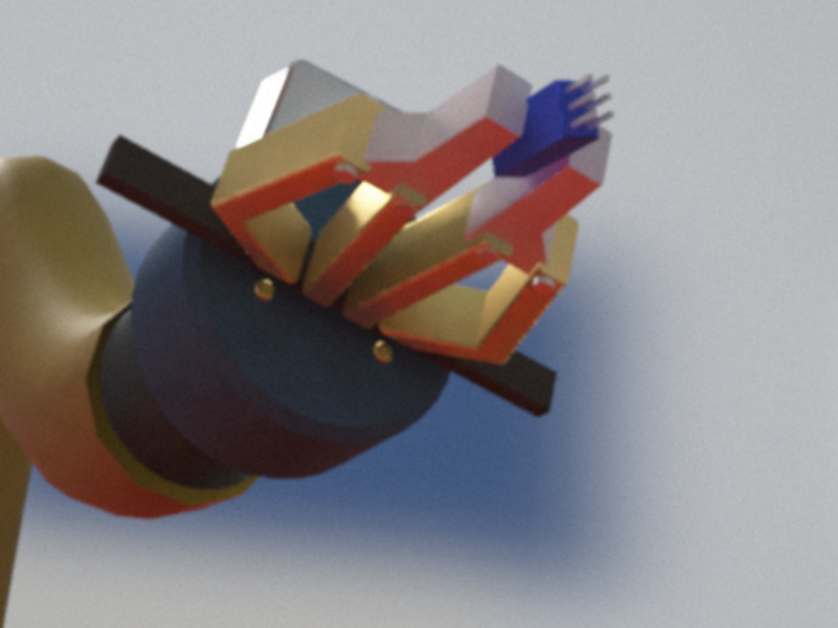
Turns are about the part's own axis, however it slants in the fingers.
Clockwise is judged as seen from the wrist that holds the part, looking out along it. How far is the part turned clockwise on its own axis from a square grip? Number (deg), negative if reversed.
27

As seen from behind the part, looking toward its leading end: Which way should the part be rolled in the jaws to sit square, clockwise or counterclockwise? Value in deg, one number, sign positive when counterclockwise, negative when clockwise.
27

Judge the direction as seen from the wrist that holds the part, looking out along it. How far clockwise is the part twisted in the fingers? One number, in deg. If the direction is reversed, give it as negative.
27

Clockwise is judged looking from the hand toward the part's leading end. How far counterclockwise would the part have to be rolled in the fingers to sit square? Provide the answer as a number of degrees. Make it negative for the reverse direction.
27
